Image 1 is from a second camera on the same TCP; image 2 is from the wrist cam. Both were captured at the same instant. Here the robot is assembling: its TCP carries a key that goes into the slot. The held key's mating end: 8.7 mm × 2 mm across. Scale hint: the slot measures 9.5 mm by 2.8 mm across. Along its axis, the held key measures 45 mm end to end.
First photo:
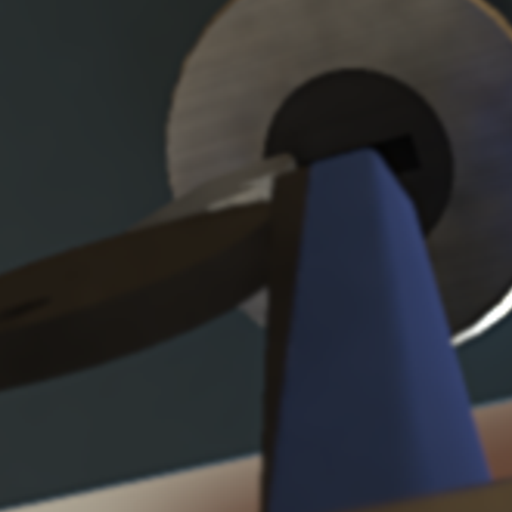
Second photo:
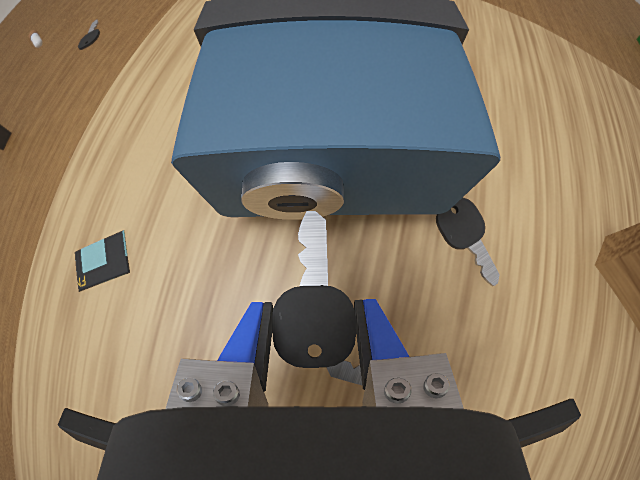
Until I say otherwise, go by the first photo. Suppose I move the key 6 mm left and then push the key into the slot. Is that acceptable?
Not yet. That move goes the wrong way. Move the key 6 mm right. Then guide it straight in.
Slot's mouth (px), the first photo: (357, 167)
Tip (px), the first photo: (275, 170)
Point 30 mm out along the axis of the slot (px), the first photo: (222, 275)
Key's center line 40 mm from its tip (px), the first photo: (32, 333)
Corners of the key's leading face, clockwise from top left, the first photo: (255, 162), (287, 153), (295, 179), (264, 187)
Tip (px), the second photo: (311, 212)
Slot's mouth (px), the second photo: (292, 204)
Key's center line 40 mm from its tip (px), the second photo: (314, 348)
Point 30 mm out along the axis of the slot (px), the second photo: (291, 306)
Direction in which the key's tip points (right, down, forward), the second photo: [-0.03, -0.97, 0.24]
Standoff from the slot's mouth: 2 mm
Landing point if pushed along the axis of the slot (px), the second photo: (311, 205)
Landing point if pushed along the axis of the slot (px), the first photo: (283, 165)
